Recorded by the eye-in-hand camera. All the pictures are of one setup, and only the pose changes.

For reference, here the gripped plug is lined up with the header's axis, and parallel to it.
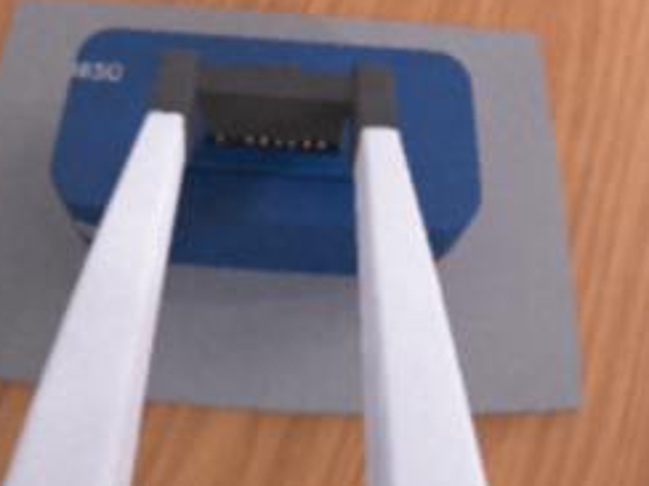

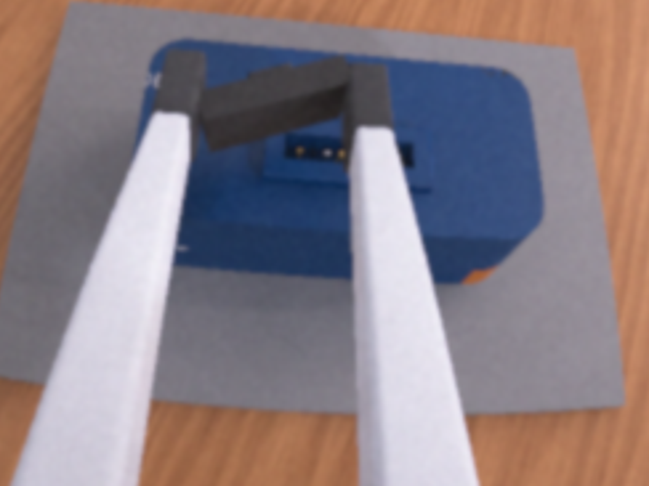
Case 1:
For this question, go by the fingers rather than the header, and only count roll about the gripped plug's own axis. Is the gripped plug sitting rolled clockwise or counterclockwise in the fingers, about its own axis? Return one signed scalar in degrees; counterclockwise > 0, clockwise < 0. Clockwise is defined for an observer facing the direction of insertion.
21
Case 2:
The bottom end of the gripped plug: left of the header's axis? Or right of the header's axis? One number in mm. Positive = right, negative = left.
-16.9
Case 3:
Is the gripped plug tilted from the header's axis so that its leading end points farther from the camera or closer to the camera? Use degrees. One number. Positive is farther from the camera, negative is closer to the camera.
5
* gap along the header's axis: 8.3 mm

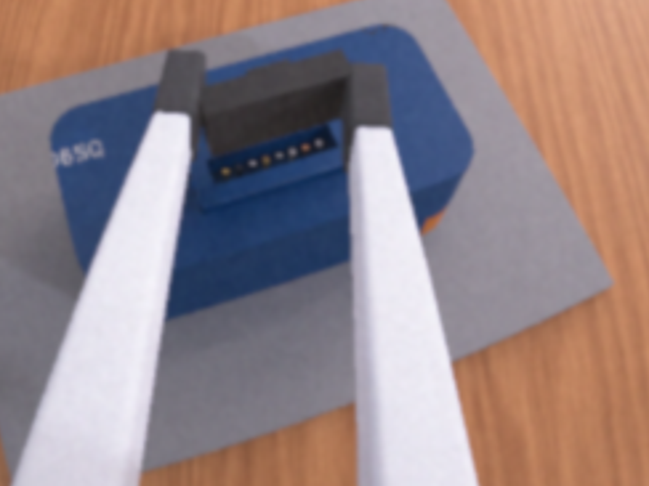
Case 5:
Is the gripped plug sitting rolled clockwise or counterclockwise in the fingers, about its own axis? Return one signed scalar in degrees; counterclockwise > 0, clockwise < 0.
23
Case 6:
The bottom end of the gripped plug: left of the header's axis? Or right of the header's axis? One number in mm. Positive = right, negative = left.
-0.3
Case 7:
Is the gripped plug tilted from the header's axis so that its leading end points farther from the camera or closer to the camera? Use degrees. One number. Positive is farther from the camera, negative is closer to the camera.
0
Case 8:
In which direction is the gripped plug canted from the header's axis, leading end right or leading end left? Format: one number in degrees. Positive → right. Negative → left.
0
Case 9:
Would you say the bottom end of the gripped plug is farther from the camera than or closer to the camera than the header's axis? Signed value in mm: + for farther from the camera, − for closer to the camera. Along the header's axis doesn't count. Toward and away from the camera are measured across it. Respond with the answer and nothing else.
0.0
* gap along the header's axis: 10.8 mm

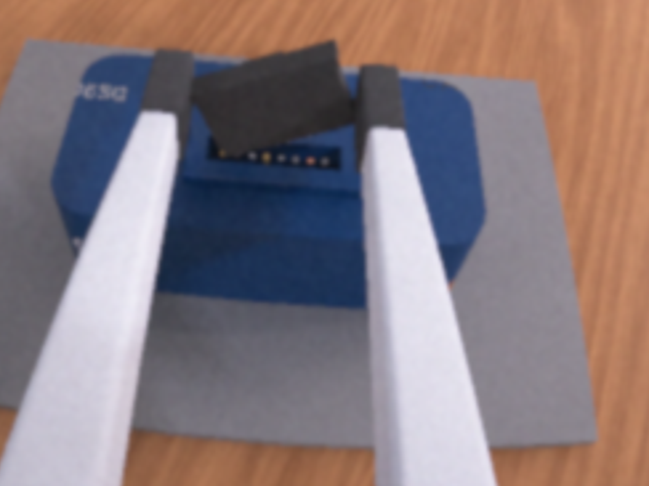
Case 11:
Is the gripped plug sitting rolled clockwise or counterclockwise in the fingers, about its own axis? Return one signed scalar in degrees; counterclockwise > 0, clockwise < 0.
1
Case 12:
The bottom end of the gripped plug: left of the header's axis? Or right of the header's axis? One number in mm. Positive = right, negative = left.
2.8
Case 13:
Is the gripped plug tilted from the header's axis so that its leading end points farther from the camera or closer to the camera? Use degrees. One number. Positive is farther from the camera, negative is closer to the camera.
-8
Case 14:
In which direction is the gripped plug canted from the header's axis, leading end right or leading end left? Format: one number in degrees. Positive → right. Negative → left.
23
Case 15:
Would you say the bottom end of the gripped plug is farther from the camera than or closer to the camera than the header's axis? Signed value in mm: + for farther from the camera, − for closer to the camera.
-1.1
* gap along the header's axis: 8.7 mm
